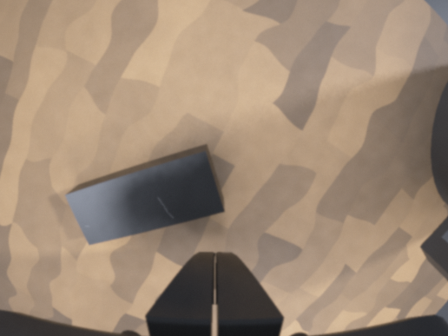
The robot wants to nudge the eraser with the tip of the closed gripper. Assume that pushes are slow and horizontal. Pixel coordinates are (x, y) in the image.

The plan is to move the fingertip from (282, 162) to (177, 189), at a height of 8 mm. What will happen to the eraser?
It slides along with almost no turn.
